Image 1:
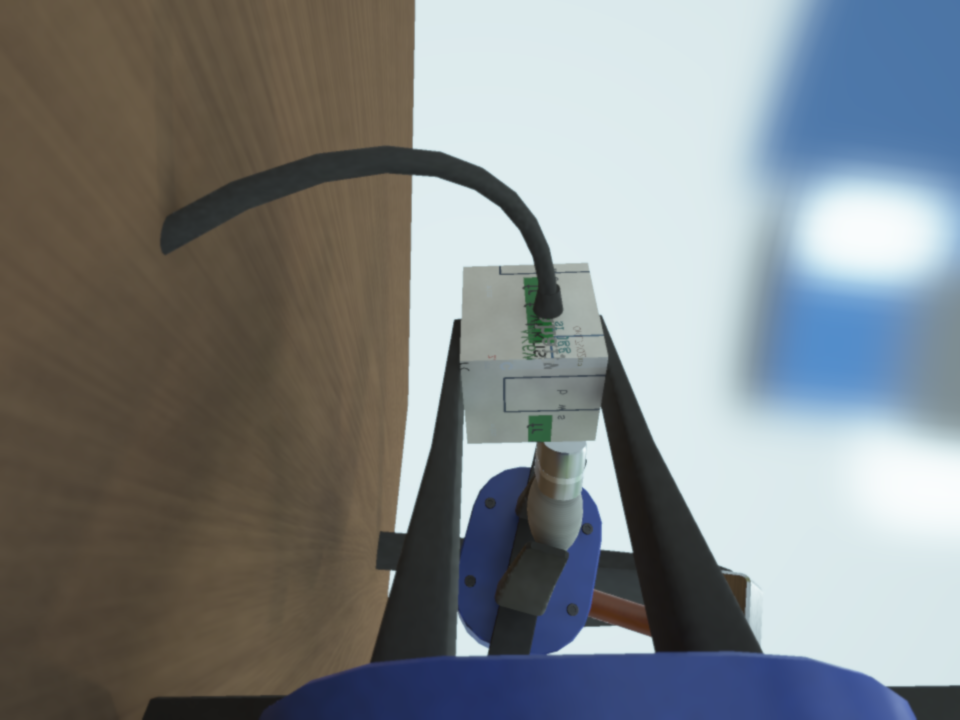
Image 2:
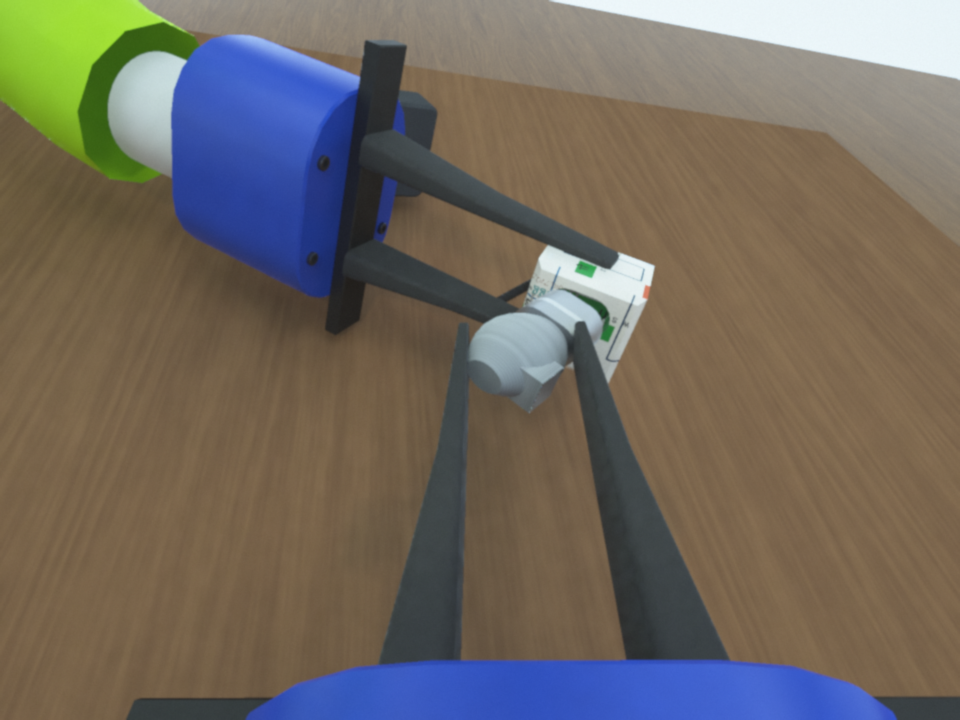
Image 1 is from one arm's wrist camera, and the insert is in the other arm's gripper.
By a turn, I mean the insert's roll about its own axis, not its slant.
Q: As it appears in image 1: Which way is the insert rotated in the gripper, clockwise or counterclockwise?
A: Counterclockwise
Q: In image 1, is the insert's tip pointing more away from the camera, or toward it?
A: Toward
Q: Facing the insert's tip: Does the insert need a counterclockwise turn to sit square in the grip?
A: No
